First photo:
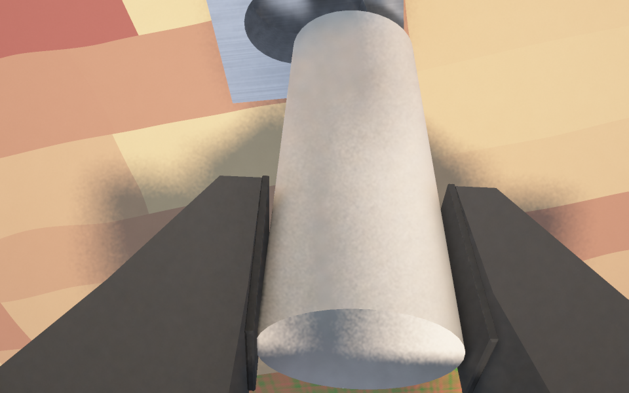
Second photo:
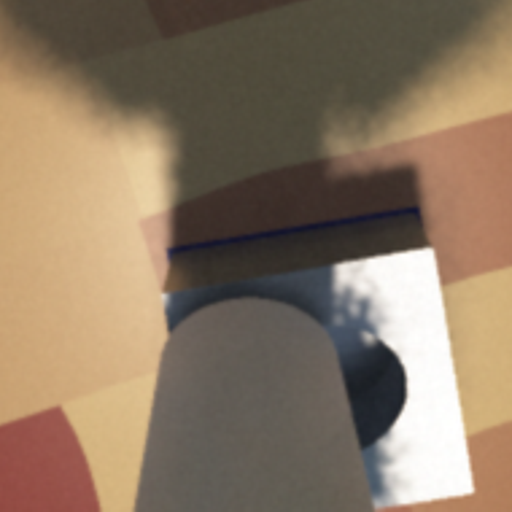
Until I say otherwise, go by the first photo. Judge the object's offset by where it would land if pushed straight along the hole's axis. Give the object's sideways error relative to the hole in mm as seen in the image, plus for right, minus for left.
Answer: +10.8 mm

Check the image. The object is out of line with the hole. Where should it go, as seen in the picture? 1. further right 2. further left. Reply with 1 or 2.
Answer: 2

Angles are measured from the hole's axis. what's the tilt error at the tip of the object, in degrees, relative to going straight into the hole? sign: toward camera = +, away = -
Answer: +2°

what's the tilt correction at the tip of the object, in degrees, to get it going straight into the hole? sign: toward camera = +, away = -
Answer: -2°

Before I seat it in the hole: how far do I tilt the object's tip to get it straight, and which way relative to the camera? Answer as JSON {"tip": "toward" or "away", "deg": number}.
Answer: {"tip": "away", "deg": 2}

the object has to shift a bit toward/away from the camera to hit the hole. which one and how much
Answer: toward, 6.5 mm

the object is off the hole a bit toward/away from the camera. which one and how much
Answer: away, 6.5 mm

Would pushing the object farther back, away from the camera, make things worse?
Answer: Yes

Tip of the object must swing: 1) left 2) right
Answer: 1

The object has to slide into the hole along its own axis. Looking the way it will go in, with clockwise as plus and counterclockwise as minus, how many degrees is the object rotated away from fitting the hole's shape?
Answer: +10°

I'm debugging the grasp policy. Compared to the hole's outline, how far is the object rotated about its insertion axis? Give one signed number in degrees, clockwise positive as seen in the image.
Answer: 10°
